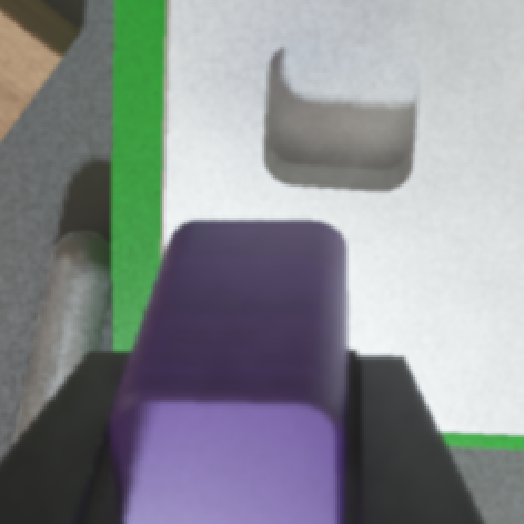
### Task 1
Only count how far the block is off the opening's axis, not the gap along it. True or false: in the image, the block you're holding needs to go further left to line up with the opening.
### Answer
False
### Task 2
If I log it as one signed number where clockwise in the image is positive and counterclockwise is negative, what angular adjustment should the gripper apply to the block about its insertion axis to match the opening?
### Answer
4.0°
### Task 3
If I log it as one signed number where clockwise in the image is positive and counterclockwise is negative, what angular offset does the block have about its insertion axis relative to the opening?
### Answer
-4.0°
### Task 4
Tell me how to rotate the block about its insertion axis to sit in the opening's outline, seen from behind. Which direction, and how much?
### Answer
Clockwise, 4.0 degrees
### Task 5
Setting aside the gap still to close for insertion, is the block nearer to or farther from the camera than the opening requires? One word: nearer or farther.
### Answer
farther
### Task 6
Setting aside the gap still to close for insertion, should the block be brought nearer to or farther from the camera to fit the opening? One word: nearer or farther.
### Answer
nearer
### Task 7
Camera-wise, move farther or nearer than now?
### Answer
Nearer
